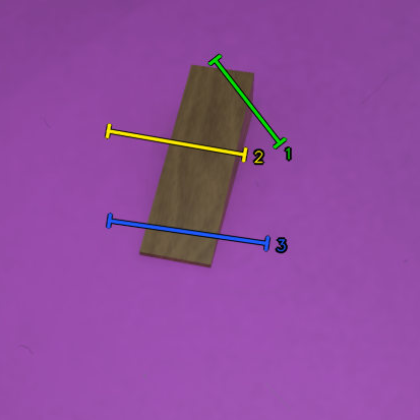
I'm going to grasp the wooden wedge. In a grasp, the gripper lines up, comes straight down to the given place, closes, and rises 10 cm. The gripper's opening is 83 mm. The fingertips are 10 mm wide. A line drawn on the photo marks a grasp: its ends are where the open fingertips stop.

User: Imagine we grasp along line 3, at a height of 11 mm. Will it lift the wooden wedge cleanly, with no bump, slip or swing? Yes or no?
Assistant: No
